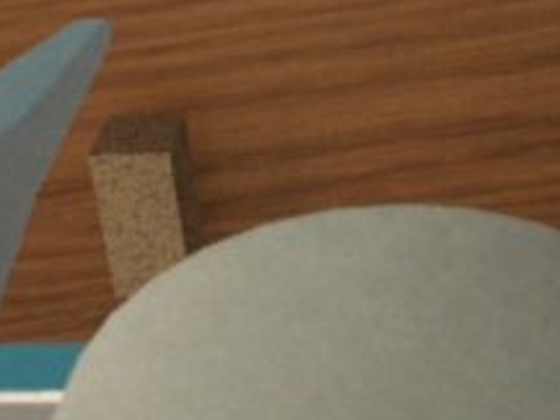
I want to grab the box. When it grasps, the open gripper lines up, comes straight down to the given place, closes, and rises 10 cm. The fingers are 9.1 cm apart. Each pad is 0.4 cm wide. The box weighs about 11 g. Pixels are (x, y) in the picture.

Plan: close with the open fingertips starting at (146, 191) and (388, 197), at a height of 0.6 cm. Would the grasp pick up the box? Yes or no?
No
